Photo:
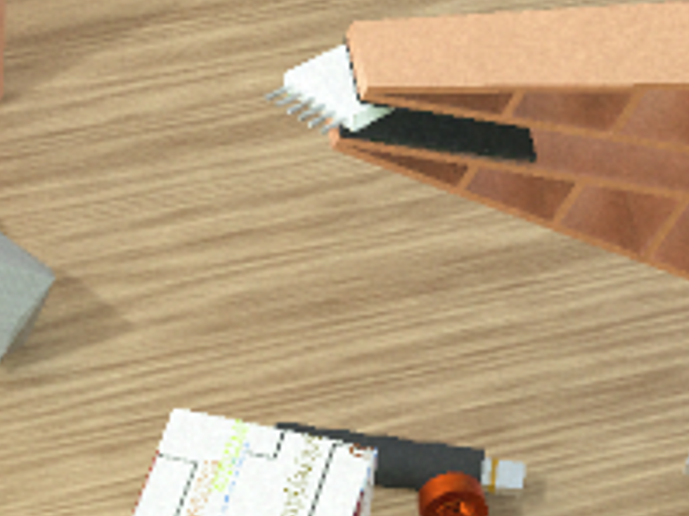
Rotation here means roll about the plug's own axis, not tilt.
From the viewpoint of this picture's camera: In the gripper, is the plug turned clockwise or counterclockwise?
Counterclockwise
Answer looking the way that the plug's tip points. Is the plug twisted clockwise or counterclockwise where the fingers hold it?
Clockwise
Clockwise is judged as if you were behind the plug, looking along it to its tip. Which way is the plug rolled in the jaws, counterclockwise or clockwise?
Clockwise
